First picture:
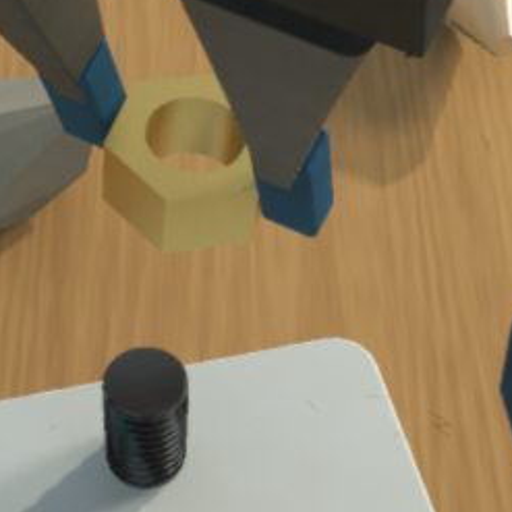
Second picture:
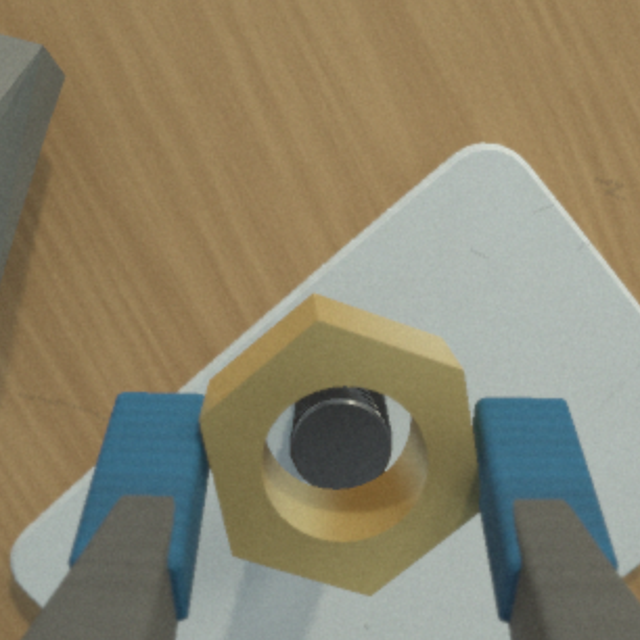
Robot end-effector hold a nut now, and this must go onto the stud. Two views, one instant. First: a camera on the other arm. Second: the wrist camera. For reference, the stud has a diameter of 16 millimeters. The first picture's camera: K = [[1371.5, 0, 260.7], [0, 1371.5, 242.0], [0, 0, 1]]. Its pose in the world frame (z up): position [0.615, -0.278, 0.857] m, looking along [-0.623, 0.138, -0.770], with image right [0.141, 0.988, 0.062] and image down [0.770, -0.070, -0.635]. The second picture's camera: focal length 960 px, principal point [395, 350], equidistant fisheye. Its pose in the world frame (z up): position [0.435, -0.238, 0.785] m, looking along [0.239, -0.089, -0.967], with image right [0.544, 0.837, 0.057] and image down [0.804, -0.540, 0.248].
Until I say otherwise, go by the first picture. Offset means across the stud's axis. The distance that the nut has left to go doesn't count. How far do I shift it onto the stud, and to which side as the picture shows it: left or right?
7 mm to the left
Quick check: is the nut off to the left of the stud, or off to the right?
It's off to the right.
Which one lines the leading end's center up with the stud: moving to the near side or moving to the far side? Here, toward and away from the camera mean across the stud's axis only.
Near side
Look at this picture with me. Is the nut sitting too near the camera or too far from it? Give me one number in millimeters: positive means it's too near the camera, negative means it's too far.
-15 mm
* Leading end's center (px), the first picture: [189, 189]
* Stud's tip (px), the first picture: [145, 380]
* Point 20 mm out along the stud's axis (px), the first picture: [145, 314]
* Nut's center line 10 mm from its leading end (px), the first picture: [193, 149]
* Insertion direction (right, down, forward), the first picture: [-0.06, 0.63, 0.77]
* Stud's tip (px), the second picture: [341, 448]
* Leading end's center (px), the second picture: [337, 421]
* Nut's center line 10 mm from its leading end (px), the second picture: [342, 453]
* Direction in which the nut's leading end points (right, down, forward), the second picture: [-0.11, -0.25, 0.96]
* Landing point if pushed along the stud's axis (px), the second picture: [337, 343]
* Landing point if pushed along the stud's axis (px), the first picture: [185, 314]
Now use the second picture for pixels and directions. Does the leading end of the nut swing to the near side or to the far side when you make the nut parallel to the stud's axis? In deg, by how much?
0°
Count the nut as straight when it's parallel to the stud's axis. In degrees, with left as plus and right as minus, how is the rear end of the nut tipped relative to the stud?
-3°
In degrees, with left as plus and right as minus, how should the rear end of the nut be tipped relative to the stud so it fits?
+3°
